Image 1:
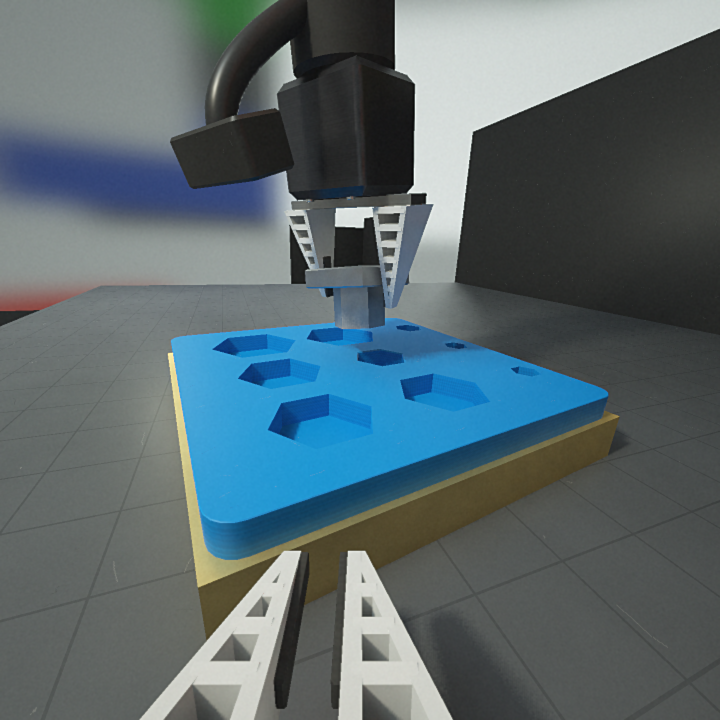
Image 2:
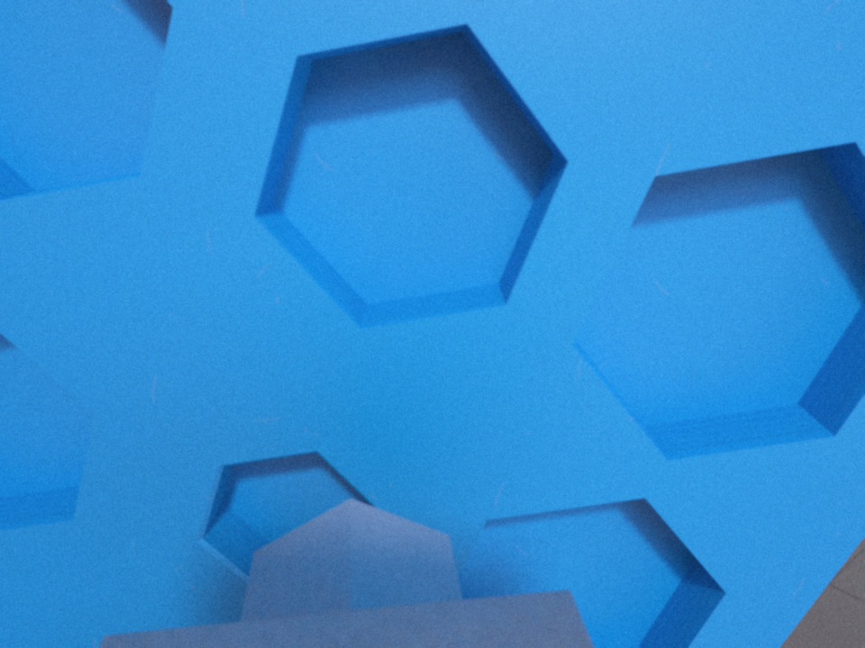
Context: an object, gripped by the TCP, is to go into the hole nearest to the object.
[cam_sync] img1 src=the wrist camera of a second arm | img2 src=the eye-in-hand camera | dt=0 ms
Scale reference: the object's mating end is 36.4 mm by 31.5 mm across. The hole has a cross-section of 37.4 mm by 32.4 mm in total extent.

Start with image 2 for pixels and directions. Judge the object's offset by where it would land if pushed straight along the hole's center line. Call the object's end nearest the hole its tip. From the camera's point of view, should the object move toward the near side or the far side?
Toward the far side.
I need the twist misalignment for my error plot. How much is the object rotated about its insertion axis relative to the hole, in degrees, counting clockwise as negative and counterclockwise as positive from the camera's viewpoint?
20.3°
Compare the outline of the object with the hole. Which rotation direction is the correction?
Clockwise
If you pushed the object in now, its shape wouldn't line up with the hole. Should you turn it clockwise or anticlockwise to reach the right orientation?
Turn it clockwise.
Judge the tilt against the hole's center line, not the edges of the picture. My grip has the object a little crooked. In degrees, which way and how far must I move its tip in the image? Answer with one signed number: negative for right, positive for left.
-7.3°
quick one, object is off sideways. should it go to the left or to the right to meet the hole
to the left
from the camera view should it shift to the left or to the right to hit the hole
to the left
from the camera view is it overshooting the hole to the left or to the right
to the right
